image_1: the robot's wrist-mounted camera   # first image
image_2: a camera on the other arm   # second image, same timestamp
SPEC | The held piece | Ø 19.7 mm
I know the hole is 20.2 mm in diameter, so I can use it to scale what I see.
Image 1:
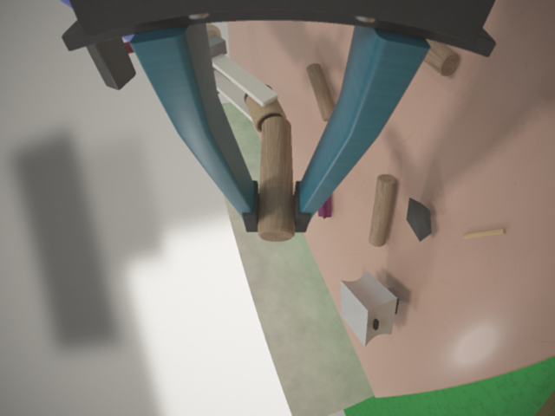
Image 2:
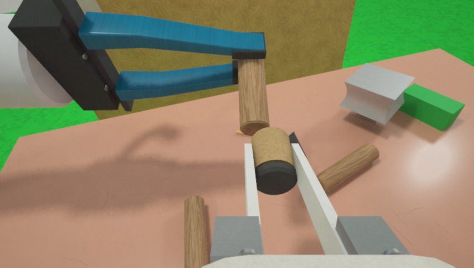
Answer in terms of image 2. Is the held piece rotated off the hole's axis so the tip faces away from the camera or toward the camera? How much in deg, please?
away, 19.1 deg
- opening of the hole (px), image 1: (271, 123)
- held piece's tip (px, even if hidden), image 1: (276, 125)
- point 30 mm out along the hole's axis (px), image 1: (285, 154)
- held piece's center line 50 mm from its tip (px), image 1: (276, 189)
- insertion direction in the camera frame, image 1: [-0.33, -0.86, 0.39]
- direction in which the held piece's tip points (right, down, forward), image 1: [0.00, -0.90, 0.44]
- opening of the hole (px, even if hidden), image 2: (270, 141)
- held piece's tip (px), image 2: (254, 129)
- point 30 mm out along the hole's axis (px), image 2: (266, 112)
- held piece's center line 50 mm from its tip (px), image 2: (251, 71)
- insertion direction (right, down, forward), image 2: [0.00, 0.67, -0.74]
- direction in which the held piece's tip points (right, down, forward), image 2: [0.03, 0.88, -0.48]
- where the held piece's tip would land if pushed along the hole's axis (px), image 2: (255, 141)
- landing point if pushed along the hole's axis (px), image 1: (271, 114)
